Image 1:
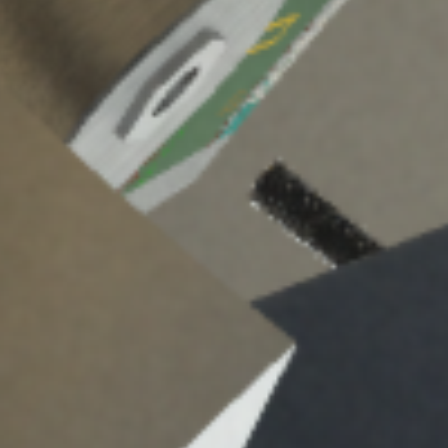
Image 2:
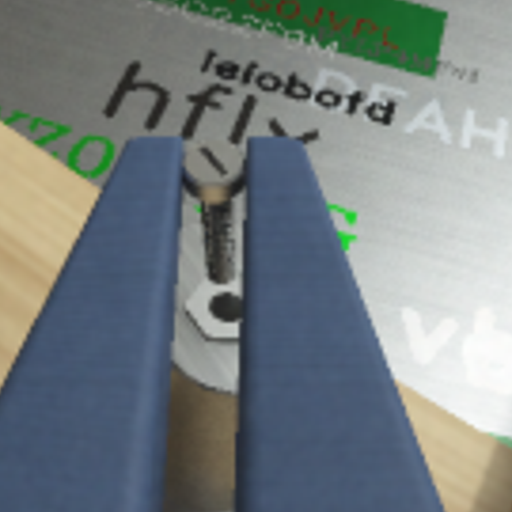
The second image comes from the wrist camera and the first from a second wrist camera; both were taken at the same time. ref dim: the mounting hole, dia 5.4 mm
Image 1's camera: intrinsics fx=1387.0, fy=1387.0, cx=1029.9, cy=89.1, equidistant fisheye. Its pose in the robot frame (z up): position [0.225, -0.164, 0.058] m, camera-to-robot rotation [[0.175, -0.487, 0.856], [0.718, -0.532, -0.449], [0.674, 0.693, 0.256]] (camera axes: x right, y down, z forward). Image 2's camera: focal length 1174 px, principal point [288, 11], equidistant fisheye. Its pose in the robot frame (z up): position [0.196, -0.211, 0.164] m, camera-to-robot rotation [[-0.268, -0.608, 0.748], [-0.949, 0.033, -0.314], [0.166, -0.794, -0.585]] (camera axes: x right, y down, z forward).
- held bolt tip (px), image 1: [264, 179]
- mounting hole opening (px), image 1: [176, 90]
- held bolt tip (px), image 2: [221, 273]
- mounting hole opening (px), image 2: [228, 307]
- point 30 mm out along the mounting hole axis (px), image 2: [260, 152]
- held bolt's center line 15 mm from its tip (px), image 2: [216, 199]
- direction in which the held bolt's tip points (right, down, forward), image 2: [0.00, 0.76, 0.65]
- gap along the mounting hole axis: 10.1 mm
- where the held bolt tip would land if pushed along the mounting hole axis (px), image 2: [211, 320]
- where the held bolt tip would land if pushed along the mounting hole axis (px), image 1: [171, 84]
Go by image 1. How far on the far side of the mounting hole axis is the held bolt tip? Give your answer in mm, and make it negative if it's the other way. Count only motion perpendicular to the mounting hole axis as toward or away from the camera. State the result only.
-3.4
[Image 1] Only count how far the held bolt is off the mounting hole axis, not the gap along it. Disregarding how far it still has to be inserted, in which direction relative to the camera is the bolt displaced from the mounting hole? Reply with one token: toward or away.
toward
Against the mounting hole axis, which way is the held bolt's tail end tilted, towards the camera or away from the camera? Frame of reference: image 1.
towards
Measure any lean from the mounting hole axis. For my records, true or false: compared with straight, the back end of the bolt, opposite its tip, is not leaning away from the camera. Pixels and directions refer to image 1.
True
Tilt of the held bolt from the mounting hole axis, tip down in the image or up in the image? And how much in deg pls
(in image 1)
5° down
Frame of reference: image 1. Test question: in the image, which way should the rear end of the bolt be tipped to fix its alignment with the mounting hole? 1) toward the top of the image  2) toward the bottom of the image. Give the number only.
2
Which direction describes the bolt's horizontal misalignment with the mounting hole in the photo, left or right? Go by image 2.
Left
